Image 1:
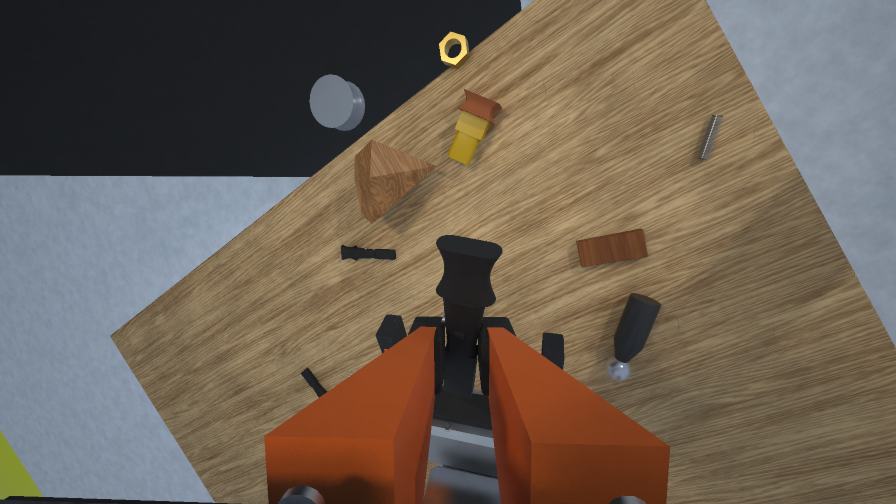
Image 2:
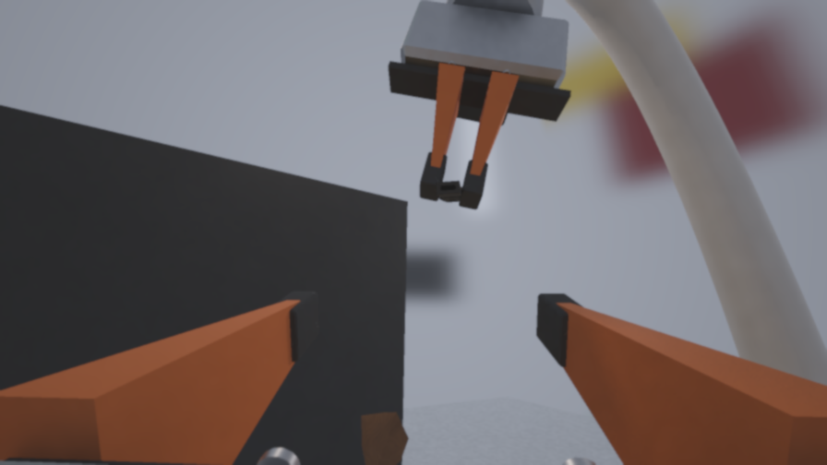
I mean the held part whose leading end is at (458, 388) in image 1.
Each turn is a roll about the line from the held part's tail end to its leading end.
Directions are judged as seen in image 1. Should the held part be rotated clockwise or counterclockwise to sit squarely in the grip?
counterclockwise
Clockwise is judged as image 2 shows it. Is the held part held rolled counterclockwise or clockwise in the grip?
counterclockwise
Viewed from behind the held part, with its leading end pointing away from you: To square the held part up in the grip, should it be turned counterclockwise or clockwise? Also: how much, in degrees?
counterclockwise, 15.4°
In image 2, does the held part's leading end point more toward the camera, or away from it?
toward
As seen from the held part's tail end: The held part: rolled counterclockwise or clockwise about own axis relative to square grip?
clockwise
